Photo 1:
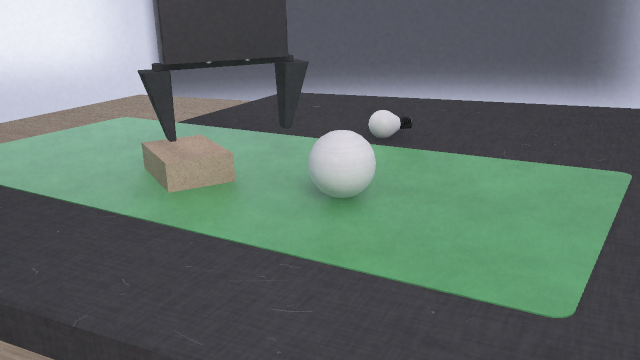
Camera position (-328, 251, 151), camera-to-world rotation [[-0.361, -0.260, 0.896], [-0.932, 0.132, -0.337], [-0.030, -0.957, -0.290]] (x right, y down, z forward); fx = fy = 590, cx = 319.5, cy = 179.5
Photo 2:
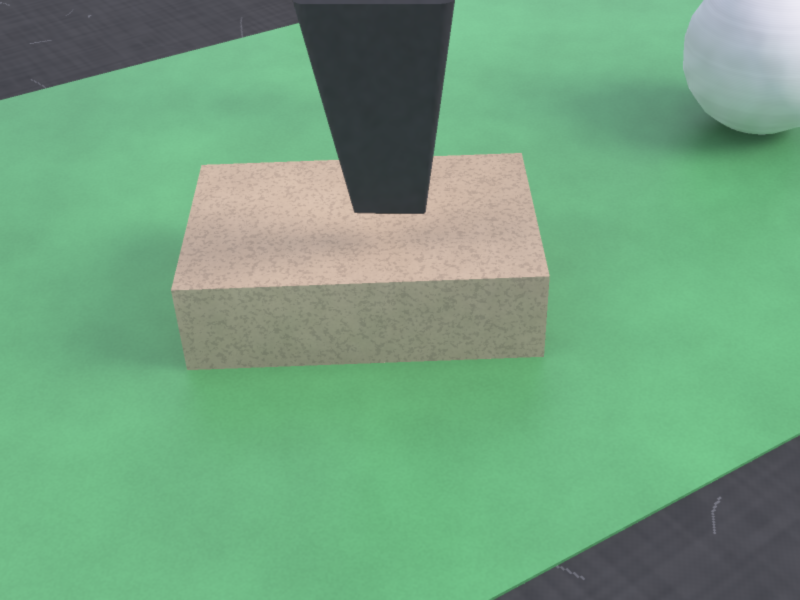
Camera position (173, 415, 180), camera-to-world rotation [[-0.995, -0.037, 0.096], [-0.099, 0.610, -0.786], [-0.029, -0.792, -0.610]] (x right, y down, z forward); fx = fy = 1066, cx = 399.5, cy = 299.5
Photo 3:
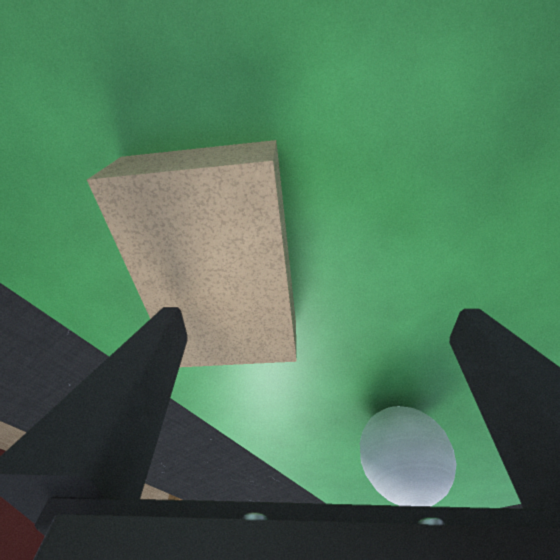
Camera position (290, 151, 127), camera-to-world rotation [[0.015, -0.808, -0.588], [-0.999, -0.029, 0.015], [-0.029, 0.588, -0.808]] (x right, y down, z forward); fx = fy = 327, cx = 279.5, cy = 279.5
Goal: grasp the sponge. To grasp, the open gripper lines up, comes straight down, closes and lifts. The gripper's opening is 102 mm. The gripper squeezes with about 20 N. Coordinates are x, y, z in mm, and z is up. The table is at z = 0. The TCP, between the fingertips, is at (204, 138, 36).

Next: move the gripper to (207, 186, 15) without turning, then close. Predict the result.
It's held firmly, and lifts cleanly.

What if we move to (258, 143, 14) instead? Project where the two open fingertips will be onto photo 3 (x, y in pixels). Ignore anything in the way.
(161, 162) and (466, 158)

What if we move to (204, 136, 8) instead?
(204, 280) and (432, 281)

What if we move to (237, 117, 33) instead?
(233, 246) and (550, 245)

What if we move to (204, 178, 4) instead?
(117, 271) and (337, 272)

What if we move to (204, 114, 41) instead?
(246, 334) and (528, 337)

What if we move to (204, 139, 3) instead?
(200, 273) and (422, 273)

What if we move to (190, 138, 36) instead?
(189, 346) and (443, 349)
